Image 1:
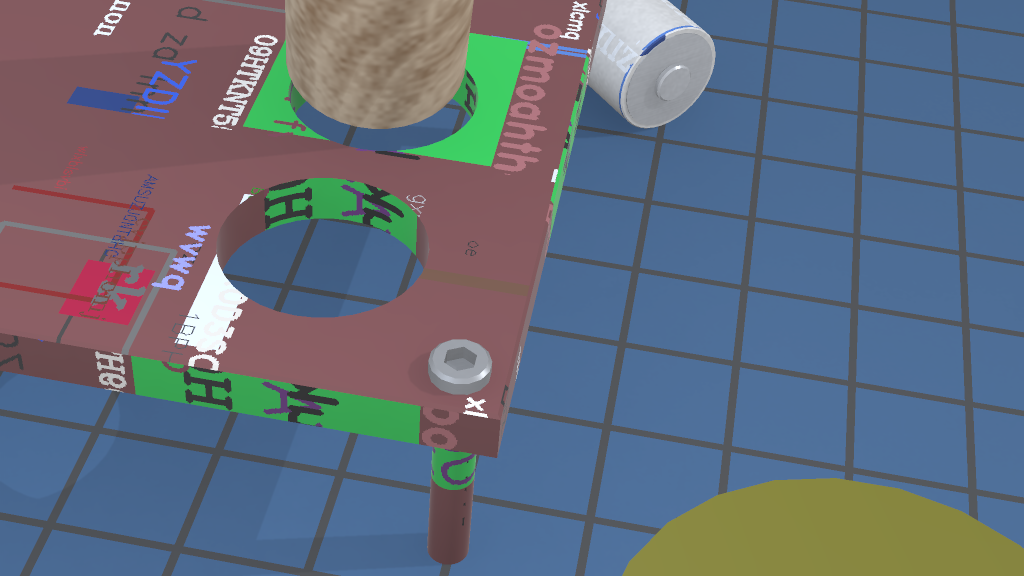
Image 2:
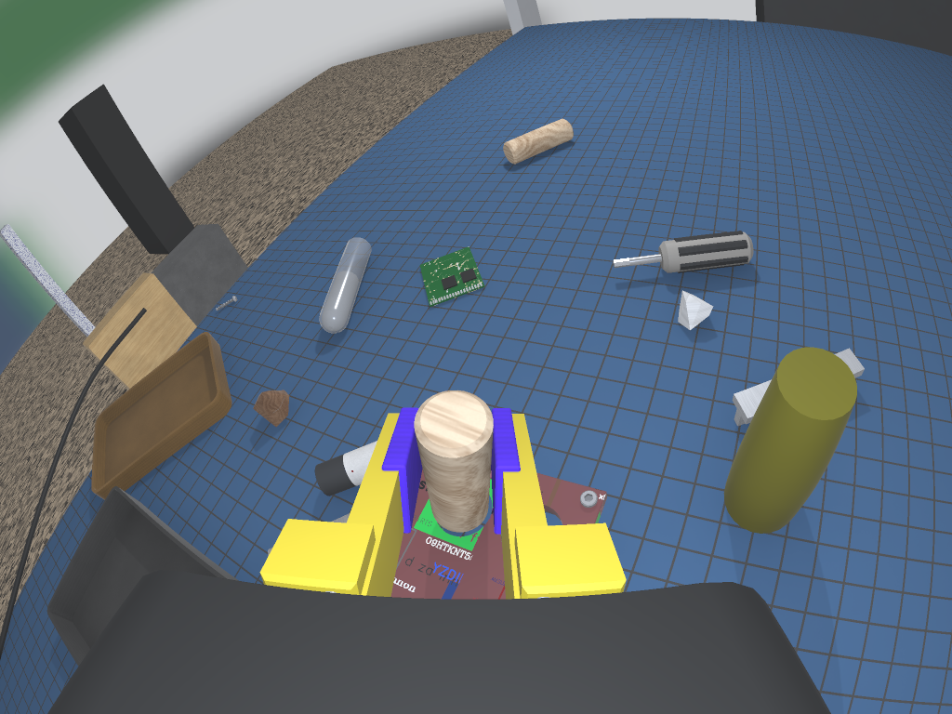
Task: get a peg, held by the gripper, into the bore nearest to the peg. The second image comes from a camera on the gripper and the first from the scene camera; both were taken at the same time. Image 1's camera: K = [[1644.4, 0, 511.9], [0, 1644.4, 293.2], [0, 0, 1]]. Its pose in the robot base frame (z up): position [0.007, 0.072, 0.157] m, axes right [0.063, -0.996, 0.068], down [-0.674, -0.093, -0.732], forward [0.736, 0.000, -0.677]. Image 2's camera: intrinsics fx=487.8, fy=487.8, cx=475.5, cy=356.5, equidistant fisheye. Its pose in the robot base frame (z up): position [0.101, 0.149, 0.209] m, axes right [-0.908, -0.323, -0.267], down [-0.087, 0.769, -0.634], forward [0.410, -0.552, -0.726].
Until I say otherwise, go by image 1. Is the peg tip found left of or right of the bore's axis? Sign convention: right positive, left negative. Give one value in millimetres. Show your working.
Tip at (375, 67), bore at (383, 92)
Gap along the axis ≈ 4.1 mm
Pushed straight in, it lands at (375, 93)
Its miss has a component of 8.5 px left
Scale that way ≈ 7.75 px/mm
Offset = 8.5 / 7.75 = 1.1 mm
Final answer: -1.1
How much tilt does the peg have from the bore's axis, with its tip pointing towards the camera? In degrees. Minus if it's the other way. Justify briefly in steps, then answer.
If it were straight, the peg would be seen about 55° from end-on
It's seen about 39° from end-on
Its top leans 55 - 39 = 16° closer to the camera, so its tip points farther from the camera
Final answer: -16
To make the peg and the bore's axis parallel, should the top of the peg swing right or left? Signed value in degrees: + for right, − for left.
-2
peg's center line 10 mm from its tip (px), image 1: (378, 15)
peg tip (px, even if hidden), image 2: (460, 507)
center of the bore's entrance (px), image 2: (463, 508)
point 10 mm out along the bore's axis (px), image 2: (455, 499)
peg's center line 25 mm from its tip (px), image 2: (458, 482)
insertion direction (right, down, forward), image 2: [0.27, 0.63, 0.73]
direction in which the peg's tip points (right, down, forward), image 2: [0.00, 0.63, 0.78]
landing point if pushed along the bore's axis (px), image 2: (463, 511)
